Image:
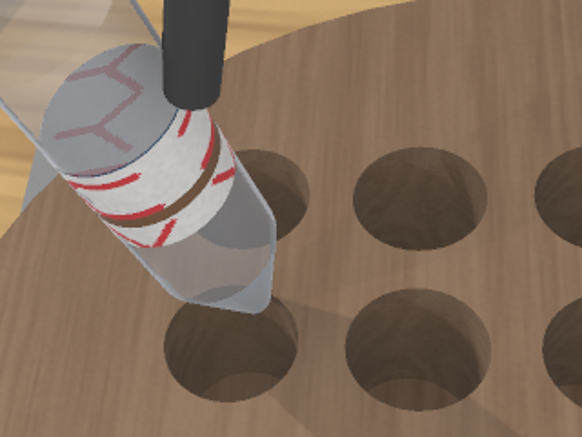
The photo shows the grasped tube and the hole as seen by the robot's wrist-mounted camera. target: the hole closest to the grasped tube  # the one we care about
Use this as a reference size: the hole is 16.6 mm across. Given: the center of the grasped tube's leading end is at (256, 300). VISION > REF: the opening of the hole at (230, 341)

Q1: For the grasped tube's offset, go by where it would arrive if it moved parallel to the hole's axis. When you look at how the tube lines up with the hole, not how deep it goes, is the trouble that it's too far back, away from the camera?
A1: Yes

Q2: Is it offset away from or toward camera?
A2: Away

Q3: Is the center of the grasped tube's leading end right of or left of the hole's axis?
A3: right

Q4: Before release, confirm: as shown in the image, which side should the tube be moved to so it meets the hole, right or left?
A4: Left
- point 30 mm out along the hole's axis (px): (196, 188)
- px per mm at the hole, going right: 8.2
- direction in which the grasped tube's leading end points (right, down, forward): [0.45, 0.43, 0.78]

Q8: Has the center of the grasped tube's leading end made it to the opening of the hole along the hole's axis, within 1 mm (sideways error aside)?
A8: yes
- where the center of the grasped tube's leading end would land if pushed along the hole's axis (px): (256, 303)
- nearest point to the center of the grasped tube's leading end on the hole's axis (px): (229, 339)
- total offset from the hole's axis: 6.3 mm
